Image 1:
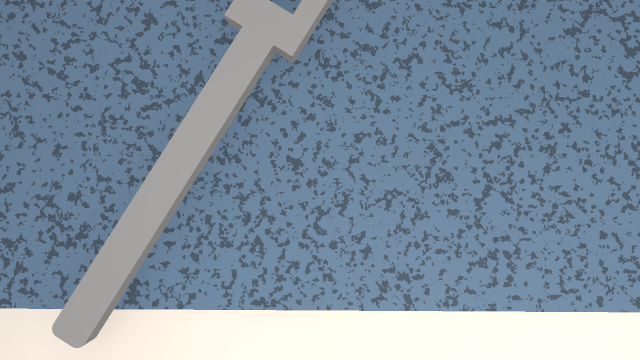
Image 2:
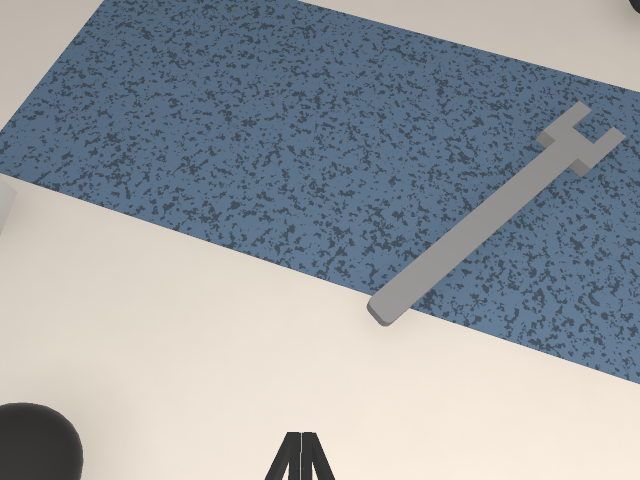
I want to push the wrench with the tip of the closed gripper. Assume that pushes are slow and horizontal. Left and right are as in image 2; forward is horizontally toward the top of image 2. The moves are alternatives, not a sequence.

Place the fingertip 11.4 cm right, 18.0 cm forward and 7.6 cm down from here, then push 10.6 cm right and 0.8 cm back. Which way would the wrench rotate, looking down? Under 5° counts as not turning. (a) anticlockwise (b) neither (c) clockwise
c

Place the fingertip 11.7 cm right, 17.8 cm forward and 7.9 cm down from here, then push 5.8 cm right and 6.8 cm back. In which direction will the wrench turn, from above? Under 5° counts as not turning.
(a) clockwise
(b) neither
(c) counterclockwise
c

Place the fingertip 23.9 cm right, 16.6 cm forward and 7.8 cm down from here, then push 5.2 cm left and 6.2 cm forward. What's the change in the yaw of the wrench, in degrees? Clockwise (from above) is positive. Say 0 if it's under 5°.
-23

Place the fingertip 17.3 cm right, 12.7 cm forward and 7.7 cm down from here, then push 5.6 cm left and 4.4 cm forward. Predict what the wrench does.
It slides, and turns clockwise by about 20° (seen from above).

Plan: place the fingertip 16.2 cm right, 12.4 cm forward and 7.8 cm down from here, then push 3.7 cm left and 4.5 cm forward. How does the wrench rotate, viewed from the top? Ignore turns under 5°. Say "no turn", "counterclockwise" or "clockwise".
clockwise

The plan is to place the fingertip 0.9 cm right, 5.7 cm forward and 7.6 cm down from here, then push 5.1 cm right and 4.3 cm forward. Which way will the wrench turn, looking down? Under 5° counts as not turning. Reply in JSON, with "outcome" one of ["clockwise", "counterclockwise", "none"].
{"outcome": "none"}

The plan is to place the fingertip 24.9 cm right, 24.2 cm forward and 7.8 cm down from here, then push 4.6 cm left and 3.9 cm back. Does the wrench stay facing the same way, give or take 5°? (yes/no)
yes

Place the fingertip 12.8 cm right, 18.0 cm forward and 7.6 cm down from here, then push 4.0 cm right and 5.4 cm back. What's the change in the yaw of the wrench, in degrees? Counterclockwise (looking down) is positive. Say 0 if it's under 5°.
22

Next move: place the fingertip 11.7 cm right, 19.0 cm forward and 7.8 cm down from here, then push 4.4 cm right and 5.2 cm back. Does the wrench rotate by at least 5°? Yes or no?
Yes

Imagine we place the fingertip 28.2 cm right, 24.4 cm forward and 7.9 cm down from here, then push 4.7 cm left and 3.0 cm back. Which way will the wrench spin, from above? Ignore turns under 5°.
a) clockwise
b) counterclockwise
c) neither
c

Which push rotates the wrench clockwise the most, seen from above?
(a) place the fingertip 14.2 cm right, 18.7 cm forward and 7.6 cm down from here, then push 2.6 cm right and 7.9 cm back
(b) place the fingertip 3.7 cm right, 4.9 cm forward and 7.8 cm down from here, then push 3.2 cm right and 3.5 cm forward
(a)

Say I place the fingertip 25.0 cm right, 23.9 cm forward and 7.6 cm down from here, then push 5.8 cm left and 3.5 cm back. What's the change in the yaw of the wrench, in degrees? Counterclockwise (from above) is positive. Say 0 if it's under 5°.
0
